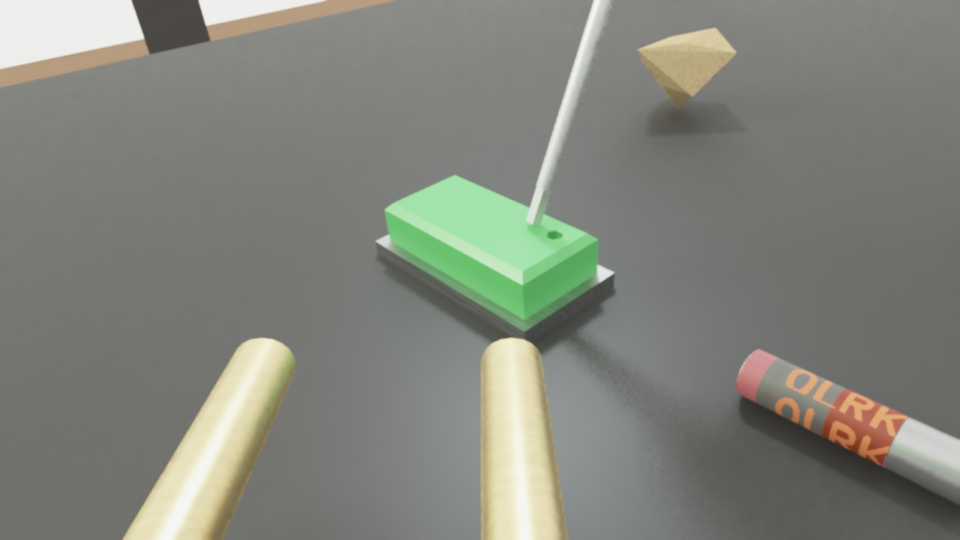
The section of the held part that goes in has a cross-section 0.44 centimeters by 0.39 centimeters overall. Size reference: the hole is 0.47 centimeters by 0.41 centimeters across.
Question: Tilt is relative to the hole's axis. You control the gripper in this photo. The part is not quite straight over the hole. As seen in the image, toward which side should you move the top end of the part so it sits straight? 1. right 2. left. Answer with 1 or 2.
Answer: 2
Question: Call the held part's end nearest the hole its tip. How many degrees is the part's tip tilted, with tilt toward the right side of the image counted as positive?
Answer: -19°
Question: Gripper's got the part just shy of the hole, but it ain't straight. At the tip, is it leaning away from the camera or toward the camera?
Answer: Toward
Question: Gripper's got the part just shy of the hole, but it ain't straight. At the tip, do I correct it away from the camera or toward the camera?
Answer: Away
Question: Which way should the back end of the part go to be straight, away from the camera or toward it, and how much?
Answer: Toward the camera, 11 degrees.
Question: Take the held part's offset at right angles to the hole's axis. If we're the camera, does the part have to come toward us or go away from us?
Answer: toward us
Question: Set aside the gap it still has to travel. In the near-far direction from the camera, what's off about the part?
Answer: It's too far from the camera.
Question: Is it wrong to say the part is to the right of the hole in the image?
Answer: Yes
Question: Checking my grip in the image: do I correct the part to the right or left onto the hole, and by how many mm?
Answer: Right, 5 mm
